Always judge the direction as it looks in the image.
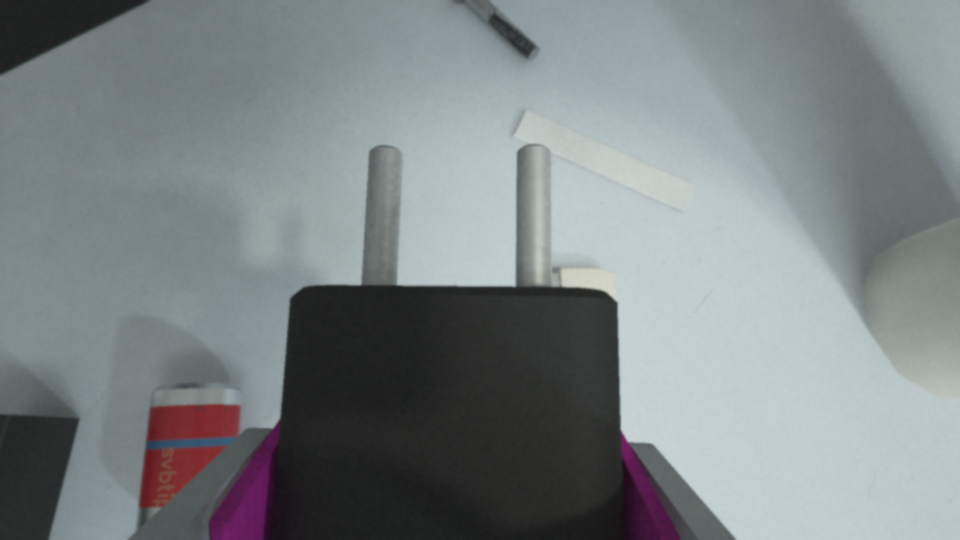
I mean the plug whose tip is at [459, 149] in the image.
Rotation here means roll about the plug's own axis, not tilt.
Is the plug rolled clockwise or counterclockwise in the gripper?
Counterclockwise
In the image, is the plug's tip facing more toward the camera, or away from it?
Away
